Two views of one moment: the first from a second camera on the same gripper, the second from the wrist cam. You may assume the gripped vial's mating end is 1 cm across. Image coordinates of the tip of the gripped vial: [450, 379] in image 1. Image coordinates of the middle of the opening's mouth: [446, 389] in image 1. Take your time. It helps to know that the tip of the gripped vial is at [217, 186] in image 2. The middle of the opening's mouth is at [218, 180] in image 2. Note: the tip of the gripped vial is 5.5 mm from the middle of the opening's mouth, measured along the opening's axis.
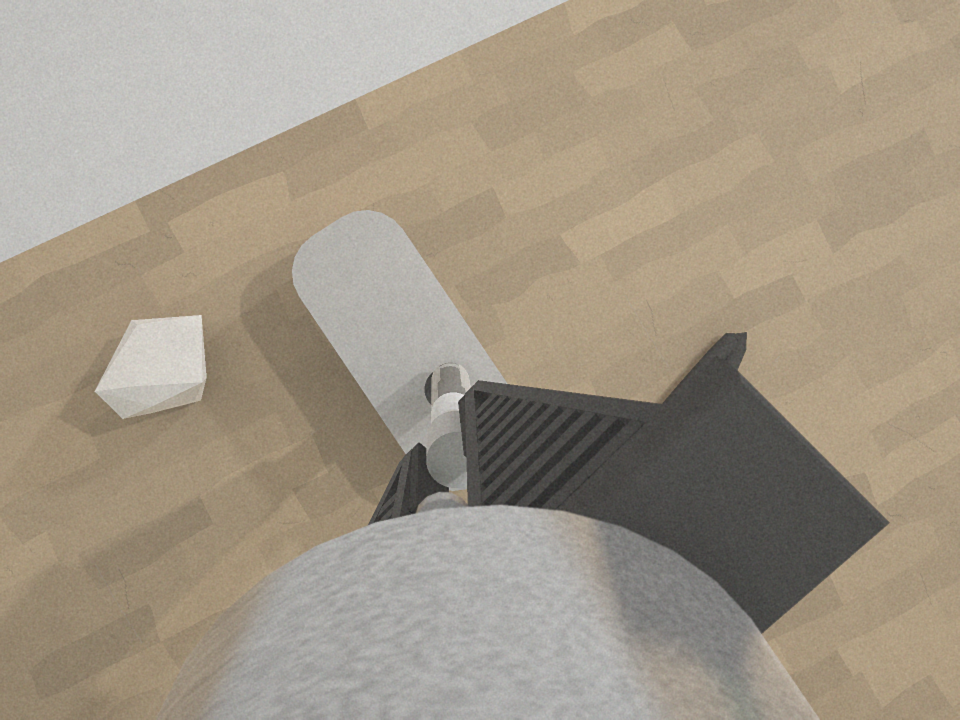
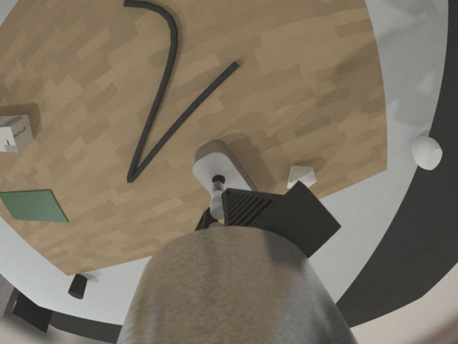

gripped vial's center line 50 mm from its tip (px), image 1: [457, 458]
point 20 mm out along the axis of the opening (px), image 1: [448, 387]
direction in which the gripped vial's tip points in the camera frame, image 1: [-0.07, -0.28, 0.96]
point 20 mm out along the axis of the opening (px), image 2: [219, 195]
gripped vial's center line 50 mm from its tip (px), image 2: [219, 210]
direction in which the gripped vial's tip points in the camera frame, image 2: [-0.07, -0.28, 0.96]
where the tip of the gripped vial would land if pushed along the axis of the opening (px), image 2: [217, 182]
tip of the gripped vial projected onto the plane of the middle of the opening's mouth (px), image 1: [449, 380]
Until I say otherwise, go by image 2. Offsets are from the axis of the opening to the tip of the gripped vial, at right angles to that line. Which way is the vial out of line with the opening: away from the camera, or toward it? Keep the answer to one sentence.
It is out of line away from the camera.
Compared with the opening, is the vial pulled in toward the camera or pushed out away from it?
Pushed out
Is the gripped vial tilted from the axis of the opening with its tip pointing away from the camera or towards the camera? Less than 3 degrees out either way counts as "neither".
away
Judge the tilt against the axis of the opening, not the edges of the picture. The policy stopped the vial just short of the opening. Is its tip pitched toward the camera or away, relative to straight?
Its tip is pitched away from the camera.
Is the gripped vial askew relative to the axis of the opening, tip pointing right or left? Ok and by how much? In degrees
left, 0.9 degrees
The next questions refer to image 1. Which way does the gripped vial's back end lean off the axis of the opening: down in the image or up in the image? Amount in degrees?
down, 19.8 degrees
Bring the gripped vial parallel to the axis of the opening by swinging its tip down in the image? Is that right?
yes
